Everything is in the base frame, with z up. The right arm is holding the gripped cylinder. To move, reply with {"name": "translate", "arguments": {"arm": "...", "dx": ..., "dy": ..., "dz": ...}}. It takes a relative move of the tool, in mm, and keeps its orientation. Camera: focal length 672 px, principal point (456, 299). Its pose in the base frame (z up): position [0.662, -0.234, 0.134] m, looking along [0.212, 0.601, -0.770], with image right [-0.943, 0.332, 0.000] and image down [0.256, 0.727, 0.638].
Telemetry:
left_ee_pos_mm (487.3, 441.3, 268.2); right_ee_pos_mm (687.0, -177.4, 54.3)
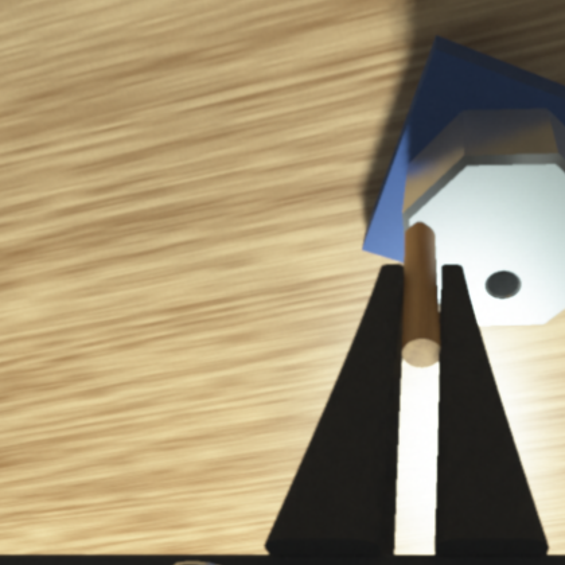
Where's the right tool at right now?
(687.0, -177.4, 54.3)

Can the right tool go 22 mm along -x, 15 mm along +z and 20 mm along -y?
{"name": "translate", "arguments": {"arm": "right", "dx": -22.0, "dy": -20.0, "dz": 15.0}}
